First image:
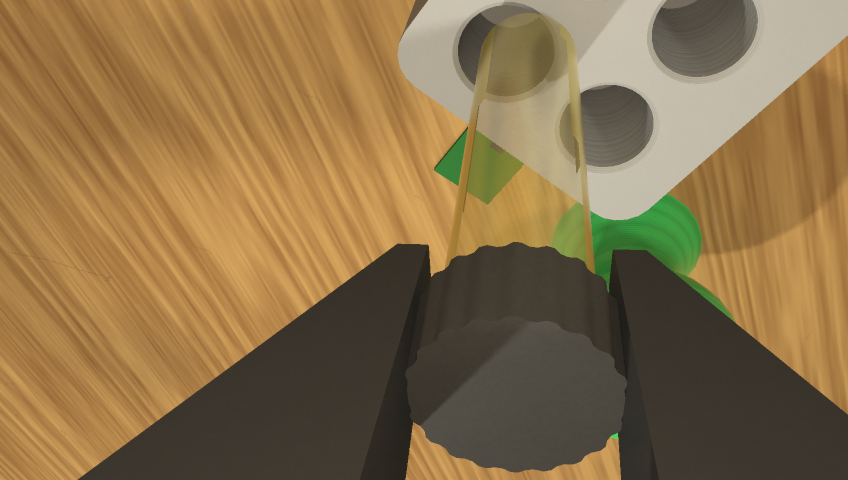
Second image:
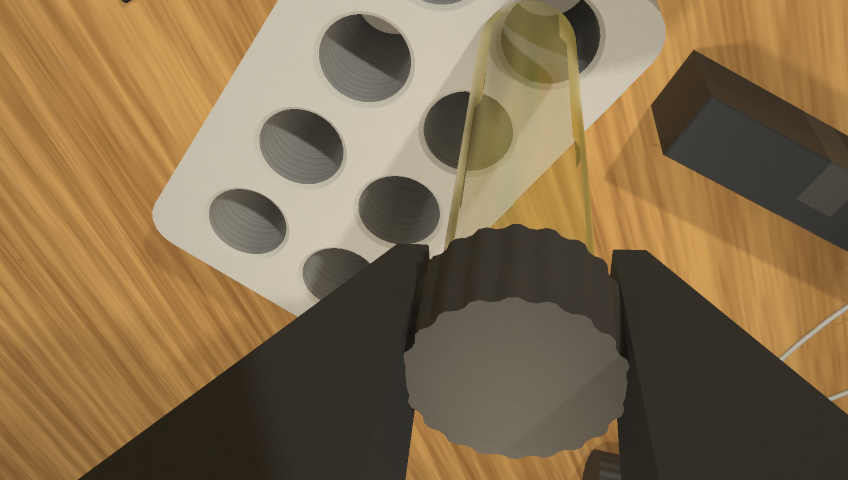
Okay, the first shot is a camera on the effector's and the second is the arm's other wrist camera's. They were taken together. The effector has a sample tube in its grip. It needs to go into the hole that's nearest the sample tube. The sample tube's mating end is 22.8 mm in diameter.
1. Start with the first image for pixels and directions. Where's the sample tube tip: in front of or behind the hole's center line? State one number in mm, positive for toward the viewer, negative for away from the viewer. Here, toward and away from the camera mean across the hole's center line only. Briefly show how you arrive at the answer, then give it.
The first image: tip at [528, 58], hole at [505, 54]
The second image: tip at [526, 46], hole at [550, 40]
Let g be the gap along the axis, d the offset away from the first image's camera, and s the offset to the right in the first image
s ≈ 5.4 mm
In the first image it looks 0.5 mm out along the axis: 0.39 g + 0.92 d - 0.03 s = 0.5
In the second image it looks 1.1 mm out along the axis: 0.37 g - 0.92 d - 0.1 s = 1.1
Solving: g = 3.0 mm, d = -0.6 mm
Answer: +0.6
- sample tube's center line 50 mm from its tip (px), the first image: [523, 166]
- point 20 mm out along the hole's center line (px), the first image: [502, 90]
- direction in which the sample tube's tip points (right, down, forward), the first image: [0.12, -0.58, 0.80]
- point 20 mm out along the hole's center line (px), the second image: [550, 75]
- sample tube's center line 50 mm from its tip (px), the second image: [522, 152]
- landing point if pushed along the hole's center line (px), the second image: [527, 41]
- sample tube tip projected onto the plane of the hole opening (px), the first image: [528, 53]
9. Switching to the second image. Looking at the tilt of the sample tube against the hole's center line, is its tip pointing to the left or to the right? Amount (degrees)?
0 degrees
